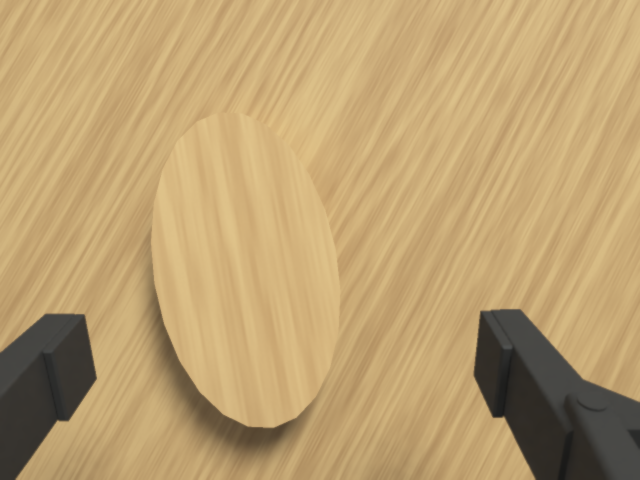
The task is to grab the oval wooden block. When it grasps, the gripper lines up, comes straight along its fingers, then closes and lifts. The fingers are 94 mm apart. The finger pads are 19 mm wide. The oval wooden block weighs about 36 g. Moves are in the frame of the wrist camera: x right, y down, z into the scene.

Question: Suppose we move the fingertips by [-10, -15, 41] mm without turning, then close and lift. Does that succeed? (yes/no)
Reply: yes

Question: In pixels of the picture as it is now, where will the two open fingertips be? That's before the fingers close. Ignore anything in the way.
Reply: [115, 275] and [406, 273]

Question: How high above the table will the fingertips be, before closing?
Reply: 8 mm

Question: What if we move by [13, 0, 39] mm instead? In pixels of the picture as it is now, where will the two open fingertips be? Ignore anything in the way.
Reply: [184, 321] and [478, 318]
